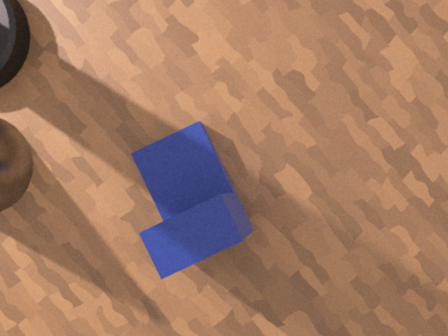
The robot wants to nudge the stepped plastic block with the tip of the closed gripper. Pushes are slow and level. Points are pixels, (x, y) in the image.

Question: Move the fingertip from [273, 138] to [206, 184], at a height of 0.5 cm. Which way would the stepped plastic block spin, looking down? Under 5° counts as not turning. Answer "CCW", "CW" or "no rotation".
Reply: CCW
